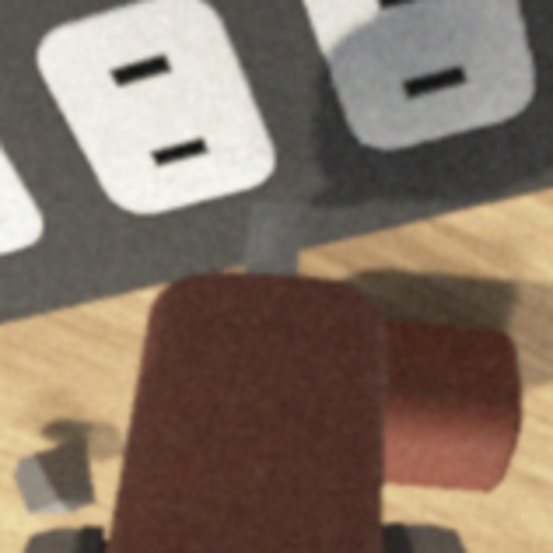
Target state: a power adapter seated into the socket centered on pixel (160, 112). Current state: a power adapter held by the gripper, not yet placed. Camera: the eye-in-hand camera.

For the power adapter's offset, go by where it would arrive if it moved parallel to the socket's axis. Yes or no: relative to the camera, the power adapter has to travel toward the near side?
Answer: Yes

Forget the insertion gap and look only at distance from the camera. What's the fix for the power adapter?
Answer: Move it toward the camera.

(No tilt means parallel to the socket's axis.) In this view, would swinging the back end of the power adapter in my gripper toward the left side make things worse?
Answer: Yes

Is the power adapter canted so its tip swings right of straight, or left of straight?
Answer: Right

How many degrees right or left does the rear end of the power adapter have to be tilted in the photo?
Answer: 3° right.

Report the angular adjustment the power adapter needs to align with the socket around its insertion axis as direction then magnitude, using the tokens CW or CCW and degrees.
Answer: CCW 19

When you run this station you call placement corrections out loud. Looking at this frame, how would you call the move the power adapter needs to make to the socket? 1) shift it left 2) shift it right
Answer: 1
